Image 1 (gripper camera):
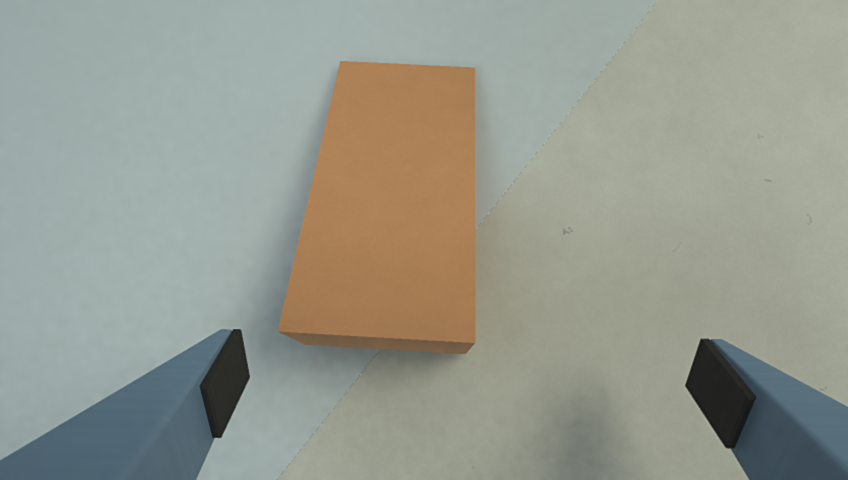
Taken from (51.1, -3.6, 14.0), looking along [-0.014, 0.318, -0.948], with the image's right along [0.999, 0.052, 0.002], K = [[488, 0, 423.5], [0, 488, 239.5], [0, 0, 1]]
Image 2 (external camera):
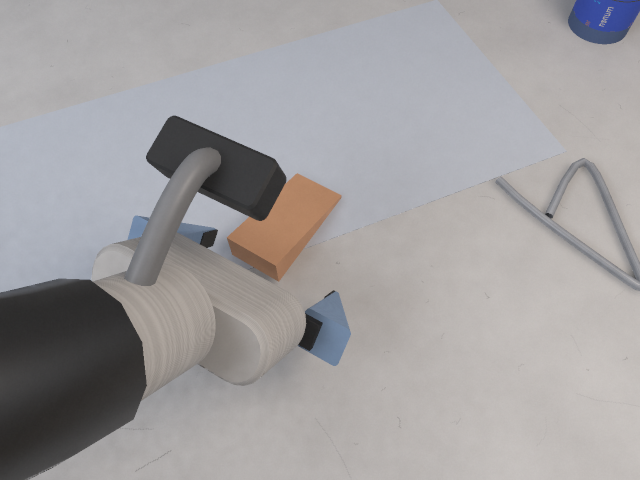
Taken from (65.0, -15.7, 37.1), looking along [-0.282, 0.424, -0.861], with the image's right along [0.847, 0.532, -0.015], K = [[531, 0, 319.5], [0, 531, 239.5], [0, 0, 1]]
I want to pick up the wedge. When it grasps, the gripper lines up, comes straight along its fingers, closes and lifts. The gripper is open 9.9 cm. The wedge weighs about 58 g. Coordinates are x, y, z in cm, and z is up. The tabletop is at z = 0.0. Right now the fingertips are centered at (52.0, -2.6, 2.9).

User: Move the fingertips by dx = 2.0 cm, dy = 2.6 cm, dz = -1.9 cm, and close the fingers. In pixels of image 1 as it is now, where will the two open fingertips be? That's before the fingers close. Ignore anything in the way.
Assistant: (356, 268) and (715, 275)

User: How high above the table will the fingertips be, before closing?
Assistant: 0.9 cm

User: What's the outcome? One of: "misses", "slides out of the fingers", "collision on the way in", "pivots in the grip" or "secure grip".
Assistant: collision on the way in

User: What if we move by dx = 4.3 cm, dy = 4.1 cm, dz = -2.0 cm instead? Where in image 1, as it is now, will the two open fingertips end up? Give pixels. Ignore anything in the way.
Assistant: (444, 221) and (790, 228)

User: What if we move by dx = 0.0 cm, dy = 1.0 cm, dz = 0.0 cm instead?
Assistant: (253, 308) and (686, 317)
